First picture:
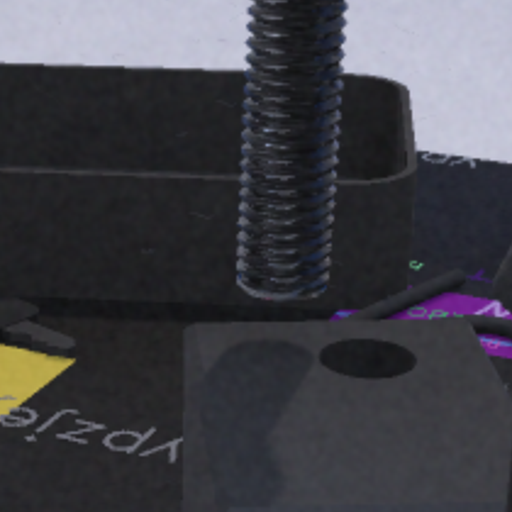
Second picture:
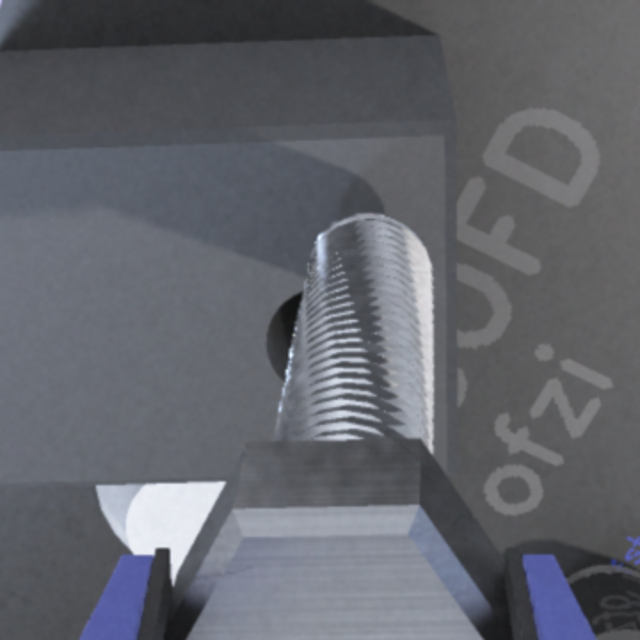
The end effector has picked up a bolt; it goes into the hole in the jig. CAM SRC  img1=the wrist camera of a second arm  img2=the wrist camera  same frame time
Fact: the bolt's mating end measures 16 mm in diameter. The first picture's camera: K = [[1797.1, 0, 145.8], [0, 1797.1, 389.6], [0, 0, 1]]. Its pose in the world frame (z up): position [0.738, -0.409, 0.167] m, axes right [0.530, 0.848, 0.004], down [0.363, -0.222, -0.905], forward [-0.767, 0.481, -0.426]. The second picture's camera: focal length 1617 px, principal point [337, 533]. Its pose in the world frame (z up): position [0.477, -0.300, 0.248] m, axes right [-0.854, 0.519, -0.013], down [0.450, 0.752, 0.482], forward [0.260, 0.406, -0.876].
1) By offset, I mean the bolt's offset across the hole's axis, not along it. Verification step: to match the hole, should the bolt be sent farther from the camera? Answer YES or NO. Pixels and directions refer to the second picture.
YES

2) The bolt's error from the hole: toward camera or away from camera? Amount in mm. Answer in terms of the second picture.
Toward camera, 14.5 mm.

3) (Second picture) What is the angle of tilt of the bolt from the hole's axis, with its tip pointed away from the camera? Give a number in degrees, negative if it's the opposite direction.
-1

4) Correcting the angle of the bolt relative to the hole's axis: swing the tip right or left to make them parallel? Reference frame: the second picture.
Left

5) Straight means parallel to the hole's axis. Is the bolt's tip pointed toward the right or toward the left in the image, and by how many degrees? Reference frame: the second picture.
Toward the right, 2°

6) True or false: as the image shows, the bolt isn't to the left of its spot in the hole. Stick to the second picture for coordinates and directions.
True

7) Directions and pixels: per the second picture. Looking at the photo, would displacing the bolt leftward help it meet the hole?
Yes
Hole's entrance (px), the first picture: [367, 358]
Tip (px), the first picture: [281, 284]
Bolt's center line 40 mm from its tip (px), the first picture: [295, 53]
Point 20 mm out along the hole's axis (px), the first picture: [374, 246]
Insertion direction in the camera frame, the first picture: [0.00, 0.90, 0.43]
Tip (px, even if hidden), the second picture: [370, 270]
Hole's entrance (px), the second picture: [326, 343]
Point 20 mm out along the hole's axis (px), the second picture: [323, 404]
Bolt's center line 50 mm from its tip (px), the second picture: [353, 447]
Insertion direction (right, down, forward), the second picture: [0.01, -0.48, 0.88]
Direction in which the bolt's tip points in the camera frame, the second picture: [0.05, -0.49, 0.87]
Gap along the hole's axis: 11.0 mm
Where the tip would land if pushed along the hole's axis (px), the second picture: [369, 242]
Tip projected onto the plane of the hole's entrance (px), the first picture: [279, 344]
